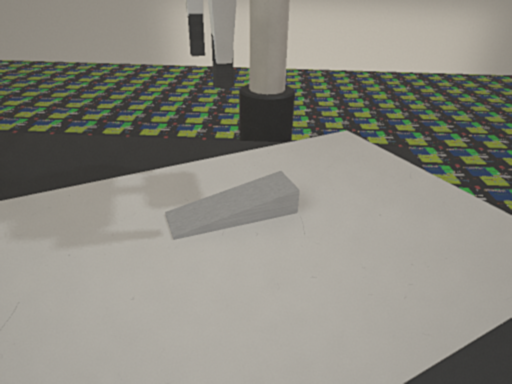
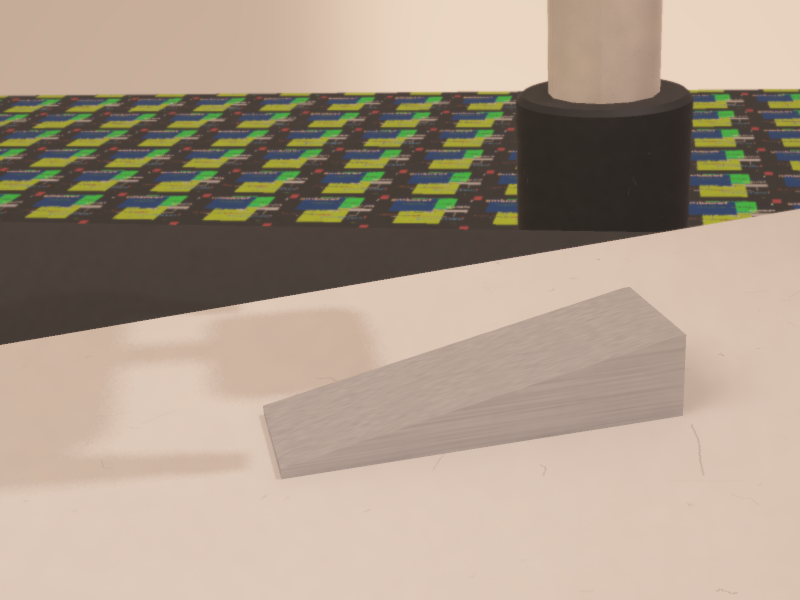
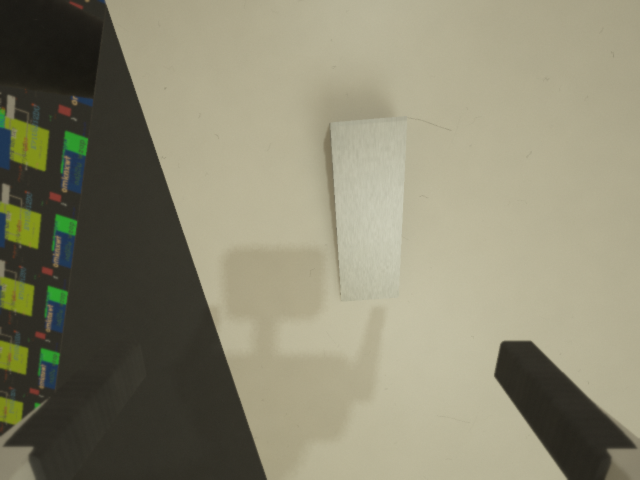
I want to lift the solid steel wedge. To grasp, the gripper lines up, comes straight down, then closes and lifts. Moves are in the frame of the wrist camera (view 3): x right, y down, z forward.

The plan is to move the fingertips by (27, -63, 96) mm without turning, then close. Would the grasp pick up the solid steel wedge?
Yes
